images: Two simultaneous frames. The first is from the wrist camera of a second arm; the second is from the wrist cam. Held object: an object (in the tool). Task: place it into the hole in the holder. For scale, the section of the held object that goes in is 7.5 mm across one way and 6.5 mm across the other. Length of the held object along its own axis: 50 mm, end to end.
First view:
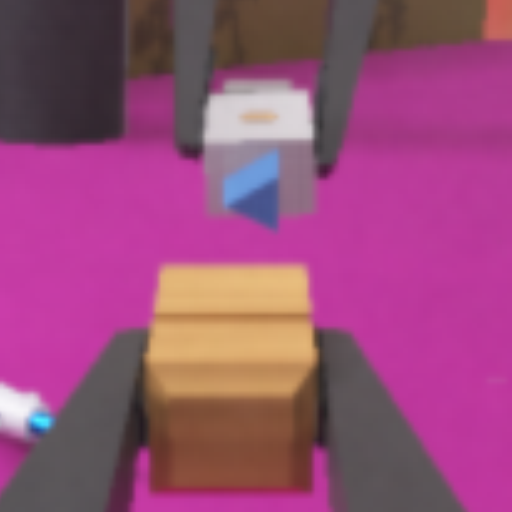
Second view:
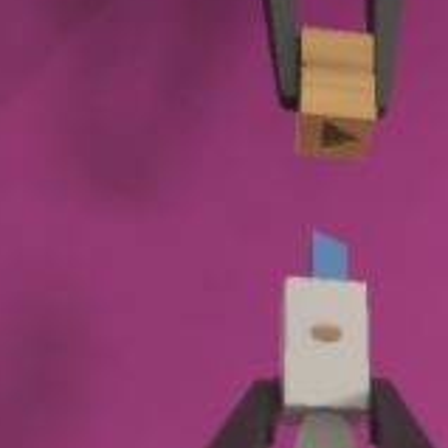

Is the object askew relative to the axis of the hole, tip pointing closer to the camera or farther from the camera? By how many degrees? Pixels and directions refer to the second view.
0 degrees
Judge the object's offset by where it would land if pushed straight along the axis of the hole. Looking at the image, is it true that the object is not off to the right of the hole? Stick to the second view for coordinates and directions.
Yes
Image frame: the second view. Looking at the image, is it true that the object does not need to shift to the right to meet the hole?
No
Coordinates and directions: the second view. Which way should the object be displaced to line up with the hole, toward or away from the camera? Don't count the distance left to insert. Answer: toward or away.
away
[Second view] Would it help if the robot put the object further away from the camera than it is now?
Yes
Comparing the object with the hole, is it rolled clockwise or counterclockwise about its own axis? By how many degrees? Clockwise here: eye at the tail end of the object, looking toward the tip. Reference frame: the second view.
1 degree clockwise
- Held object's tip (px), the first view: x=260, y=205
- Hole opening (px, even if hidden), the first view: x=233, y=325
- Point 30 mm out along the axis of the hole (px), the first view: x=236, y=223
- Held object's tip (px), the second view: x=322, y=242
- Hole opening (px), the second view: x=334, y=138
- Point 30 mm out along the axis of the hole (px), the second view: x=335, y=269
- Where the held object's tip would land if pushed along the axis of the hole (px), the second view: x=322, y=125
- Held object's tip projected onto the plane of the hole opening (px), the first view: x=262, y=293
